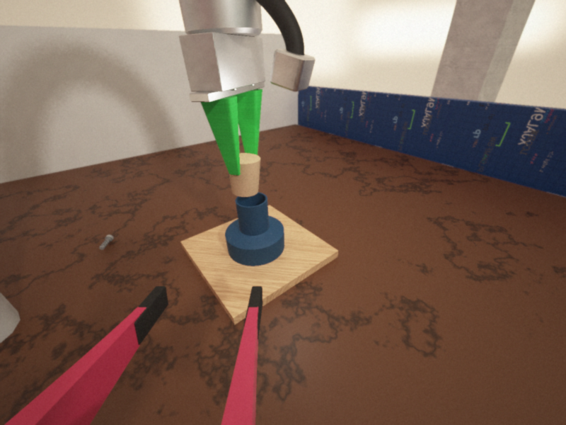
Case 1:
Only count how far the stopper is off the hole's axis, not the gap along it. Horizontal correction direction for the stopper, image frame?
right
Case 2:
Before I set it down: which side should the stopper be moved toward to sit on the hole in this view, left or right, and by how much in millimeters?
Right, 6 millimeters
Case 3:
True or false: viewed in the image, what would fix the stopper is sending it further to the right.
True
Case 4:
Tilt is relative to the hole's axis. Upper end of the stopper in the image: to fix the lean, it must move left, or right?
left
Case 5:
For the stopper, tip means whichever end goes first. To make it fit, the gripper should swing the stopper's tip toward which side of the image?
Right
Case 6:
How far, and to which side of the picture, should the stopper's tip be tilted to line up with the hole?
4.3° to the right
